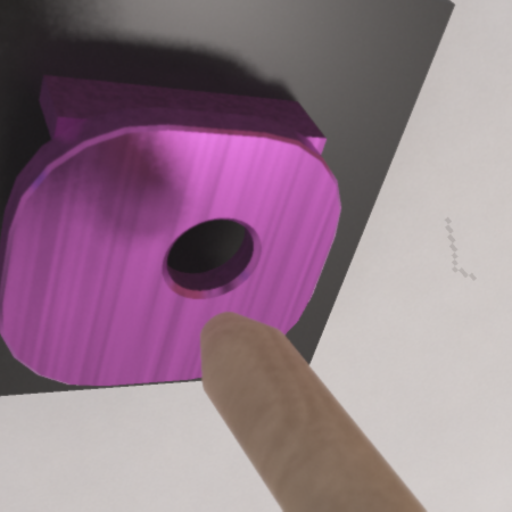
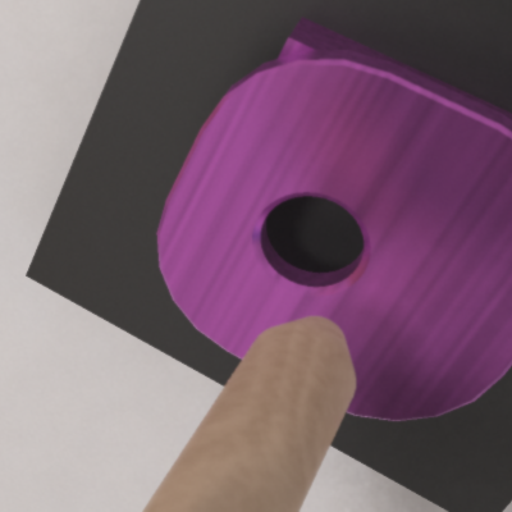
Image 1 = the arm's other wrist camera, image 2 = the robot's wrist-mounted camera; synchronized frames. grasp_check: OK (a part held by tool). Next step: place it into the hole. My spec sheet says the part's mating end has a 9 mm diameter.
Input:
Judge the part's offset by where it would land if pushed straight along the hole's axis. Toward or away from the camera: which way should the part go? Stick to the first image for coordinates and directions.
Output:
Away from the camera
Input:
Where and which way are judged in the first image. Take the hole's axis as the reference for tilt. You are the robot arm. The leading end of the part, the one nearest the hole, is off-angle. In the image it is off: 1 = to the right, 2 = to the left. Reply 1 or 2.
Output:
2
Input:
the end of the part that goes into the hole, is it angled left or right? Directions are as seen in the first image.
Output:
left
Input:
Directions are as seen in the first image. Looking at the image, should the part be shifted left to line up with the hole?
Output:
No
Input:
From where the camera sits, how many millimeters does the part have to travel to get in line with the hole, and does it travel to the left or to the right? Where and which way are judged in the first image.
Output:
2.3 mm, to the right
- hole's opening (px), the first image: (212,259)
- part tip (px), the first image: (221,330)
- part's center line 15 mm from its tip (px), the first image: (297,434)
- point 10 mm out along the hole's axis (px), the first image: (241,319)
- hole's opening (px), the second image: (310,245)
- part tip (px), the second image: (319,338)
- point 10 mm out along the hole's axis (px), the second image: (294,292)
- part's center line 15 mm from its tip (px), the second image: (263,438)
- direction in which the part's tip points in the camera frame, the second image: [0.52, -0.38, 0.76]
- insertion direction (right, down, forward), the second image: [0.40, -0.37, 0.84]
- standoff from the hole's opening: 13.0 mm
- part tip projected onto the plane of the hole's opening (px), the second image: (337,272)
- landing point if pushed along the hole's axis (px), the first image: (184,250)
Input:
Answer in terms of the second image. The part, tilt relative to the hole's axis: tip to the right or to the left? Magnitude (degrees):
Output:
right, 8°
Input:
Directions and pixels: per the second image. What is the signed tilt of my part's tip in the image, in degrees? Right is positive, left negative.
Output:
8°
